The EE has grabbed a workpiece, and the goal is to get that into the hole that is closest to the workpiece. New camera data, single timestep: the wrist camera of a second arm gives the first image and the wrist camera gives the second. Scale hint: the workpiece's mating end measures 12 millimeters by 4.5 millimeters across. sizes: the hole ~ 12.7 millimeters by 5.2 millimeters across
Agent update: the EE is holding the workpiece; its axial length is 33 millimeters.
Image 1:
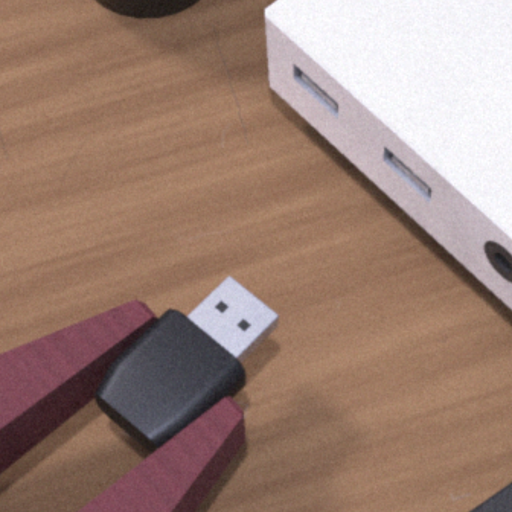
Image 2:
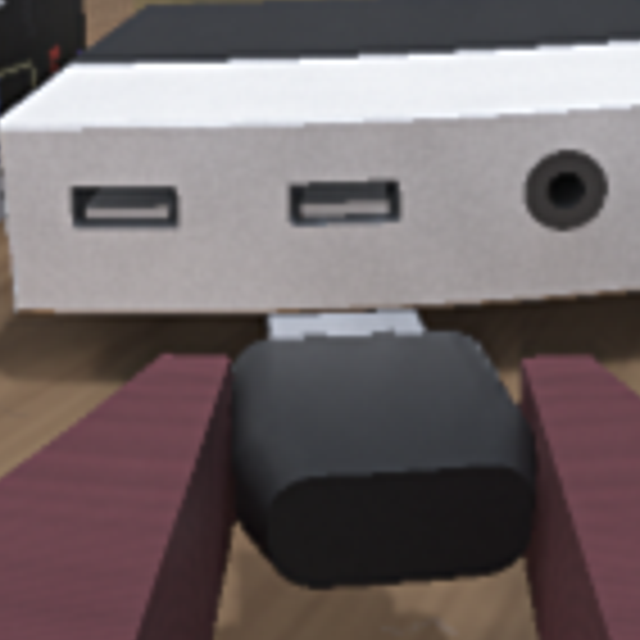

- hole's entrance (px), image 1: (407, 174)
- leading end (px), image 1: (254, 300)
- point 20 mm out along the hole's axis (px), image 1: (328, 238)
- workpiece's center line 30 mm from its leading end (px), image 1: (138, 415)
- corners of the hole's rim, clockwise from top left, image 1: (384, 145), (431, 189), (430, 203), (383, 160)
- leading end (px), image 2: (342, 337)
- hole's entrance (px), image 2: (344, 203)
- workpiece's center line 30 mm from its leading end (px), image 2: (395, 507)
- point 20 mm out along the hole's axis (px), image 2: (343, 262)
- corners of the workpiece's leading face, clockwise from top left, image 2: (269, 314), (415, 309), (415, 358), (270, 364)
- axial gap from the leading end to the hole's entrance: 38 mm
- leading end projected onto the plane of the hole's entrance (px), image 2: (345, 205)
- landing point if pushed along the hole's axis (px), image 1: (407, 175)
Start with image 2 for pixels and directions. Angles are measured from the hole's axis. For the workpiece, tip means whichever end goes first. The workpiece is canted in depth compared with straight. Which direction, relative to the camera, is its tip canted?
Away from the camera
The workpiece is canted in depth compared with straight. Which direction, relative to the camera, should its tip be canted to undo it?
Toward the camera
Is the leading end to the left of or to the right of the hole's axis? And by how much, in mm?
0 mm
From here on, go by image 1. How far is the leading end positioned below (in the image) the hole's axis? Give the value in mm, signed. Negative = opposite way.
0
